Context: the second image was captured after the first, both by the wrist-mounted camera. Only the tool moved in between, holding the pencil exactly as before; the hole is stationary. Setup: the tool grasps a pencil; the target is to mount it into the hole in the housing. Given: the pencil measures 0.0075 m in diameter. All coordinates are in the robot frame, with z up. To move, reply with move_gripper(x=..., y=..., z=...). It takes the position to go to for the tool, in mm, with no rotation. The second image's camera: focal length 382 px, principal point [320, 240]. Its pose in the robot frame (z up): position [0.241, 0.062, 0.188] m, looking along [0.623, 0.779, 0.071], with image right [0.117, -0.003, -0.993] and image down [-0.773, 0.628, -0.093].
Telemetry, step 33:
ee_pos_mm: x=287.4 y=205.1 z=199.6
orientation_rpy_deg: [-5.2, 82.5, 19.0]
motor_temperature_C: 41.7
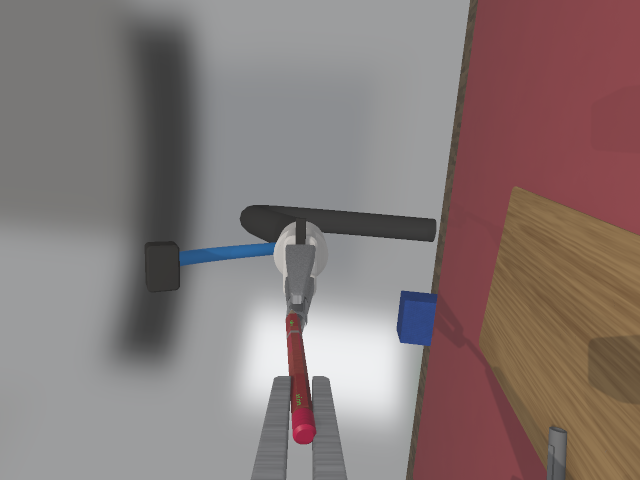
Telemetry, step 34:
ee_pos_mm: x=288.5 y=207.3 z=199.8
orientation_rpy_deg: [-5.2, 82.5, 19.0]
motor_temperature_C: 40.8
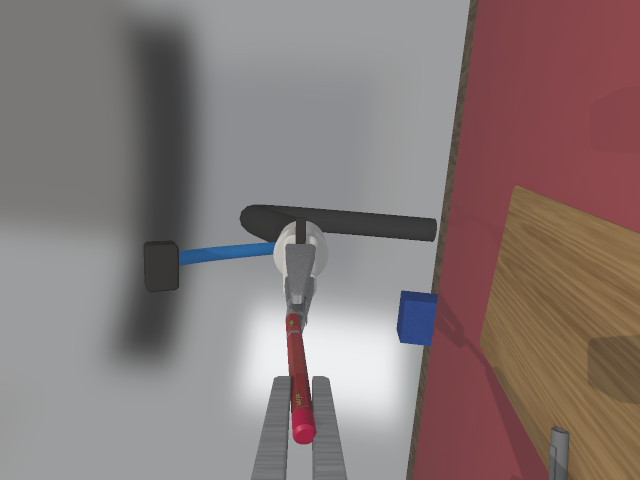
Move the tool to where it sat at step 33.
move_gripper(x=287.4, y=205.1, z=199.6)
